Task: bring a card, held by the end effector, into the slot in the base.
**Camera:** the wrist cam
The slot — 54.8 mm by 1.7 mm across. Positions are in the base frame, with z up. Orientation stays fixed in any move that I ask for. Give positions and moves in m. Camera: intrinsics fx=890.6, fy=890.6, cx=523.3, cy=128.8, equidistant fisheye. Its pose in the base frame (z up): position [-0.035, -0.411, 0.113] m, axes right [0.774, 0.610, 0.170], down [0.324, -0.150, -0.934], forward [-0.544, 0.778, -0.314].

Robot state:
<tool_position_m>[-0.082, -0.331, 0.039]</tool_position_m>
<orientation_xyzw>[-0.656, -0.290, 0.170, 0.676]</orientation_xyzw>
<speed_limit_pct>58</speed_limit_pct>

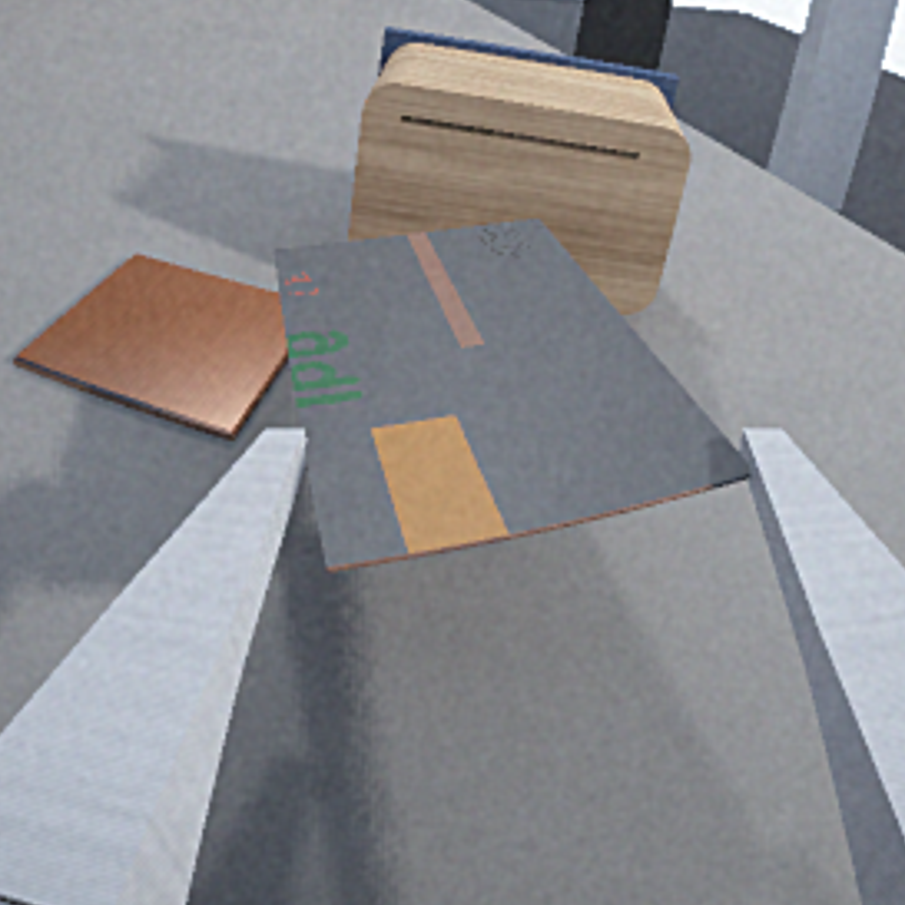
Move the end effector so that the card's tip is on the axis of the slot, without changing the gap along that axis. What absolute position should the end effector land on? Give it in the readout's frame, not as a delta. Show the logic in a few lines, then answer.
Now at [-0.082, -0.331, 0.039]
Move by [0.016, 0.013, 0.013]
x: -0.082 + 0.016 = -0.066
y: -0.331 + 0.013 = -0.318
z: 0.039 + 0.013 = 0.052
So: [-0.066, -0.318, 0.052]
